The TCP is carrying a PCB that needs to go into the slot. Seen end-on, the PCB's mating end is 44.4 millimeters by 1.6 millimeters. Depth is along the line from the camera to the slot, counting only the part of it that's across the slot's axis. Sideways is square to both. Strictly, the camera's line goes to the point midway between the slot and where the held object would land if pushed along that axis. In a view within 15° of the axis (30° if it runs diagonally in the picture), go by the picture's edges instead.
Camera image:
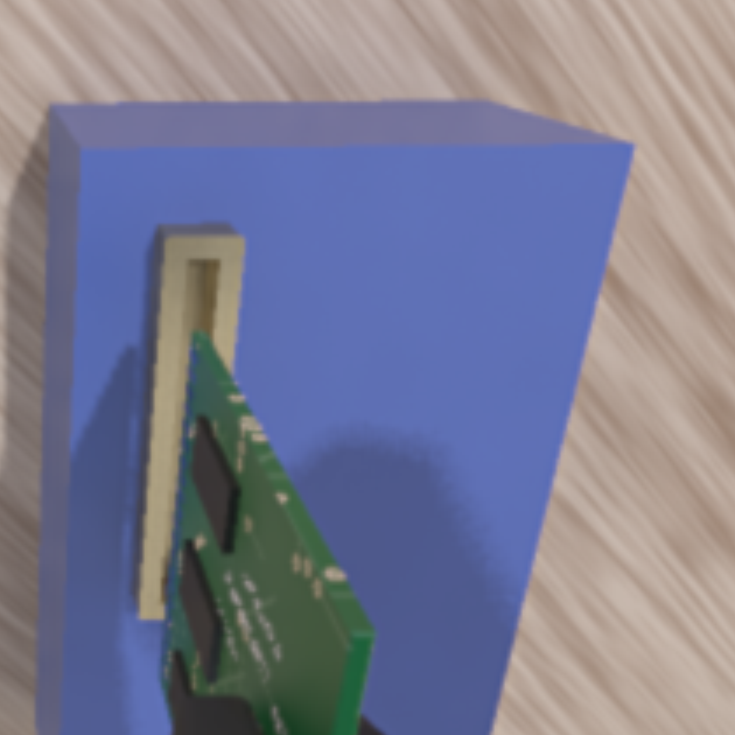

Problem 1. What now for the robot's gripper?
Swing the PCB's tail end 2 degrees right, pivoting on its leading end. Shift the PCB 4.3 mm right and 0.9 mm closer to the camera. Then push it straight in.
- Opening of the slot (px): [188, 443]
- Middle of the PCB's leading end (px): [180, 515]
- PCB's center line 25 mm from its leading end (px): [232, 665]
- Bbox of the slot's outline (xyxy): [159, 258, 220, 603]
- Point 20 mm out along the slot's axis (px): [231, 530]
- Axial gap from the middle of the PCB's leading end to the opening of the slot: 12.4 mm
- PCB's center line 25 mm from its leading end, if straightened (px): [241, 661]
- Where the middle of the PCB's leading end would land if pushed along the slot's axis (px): [158, 463]
